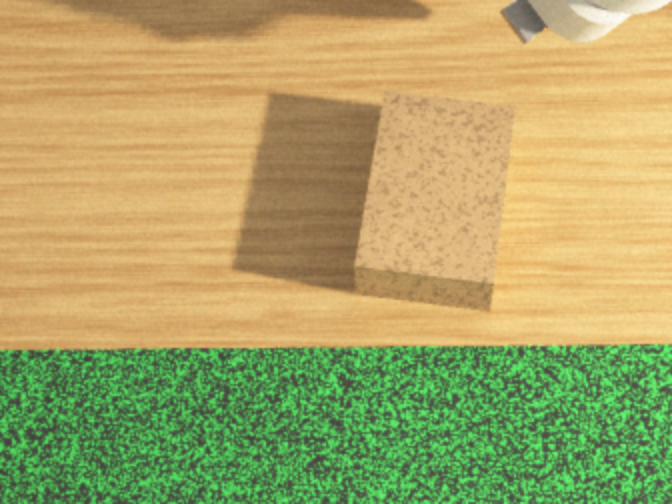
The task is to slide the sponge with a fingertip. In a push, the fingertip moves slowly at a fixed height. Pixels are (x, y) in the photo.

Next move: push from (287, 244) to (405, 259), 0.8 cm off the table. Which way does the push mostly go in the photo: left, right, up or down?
right

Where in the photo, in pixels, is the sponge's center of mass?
(436, 199)

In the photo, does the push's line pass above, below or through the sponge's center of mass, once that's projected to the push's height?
Below it

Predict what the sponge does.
It slides, and turns counterclockwise by about 30° (seen from above).
